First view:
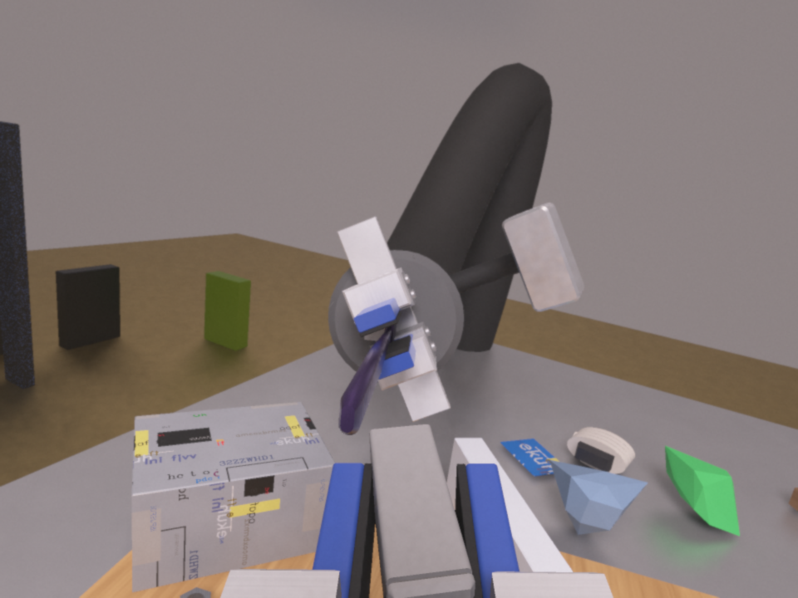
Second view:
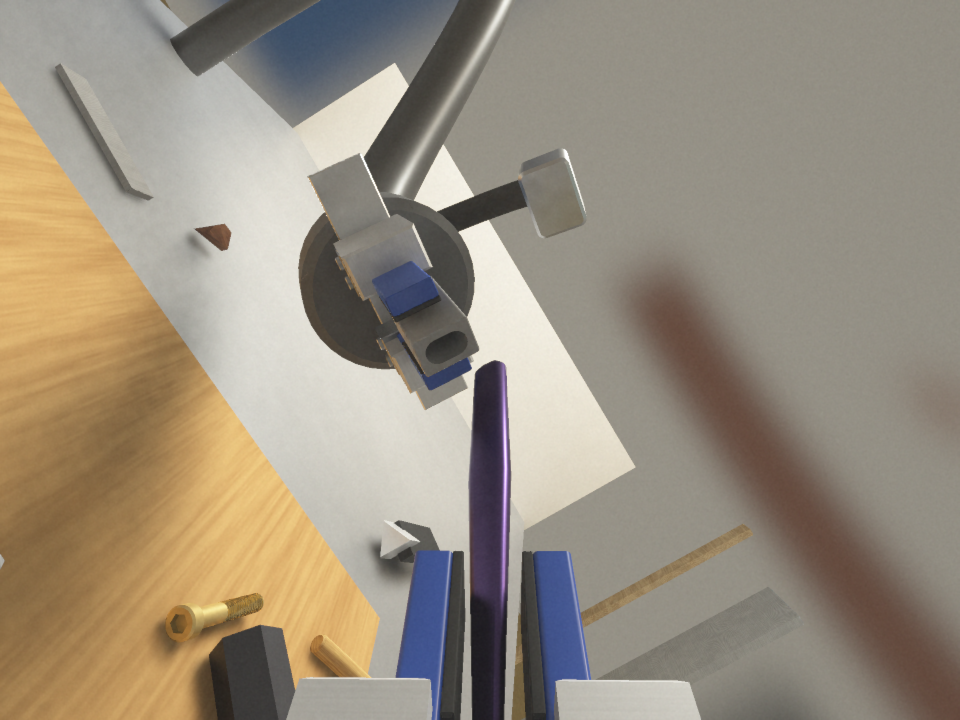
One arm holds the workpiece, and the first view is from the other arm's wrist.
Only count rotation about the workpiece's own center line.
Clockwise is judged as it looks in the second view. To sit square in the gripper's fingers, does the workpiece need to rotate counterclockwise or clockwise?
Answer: clockwise
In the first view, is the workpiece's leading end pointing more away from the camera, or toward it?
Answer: toward
